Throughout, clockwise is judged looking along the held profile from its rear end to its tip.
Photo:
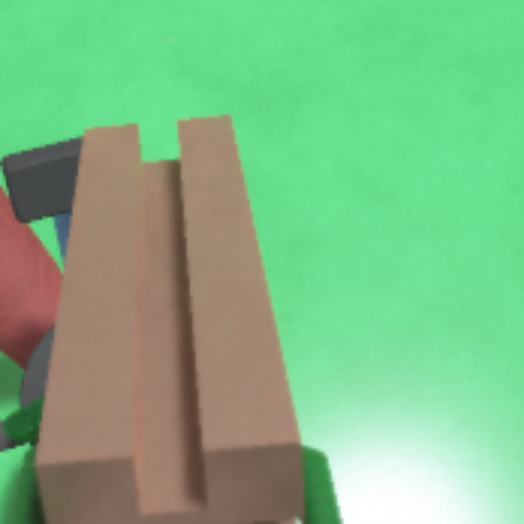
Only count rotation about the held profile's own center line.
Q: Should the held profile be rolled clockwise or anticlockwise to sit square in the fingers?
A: clockwise
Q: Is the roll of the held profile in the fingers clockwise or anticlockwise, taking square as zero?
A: anticlockwise
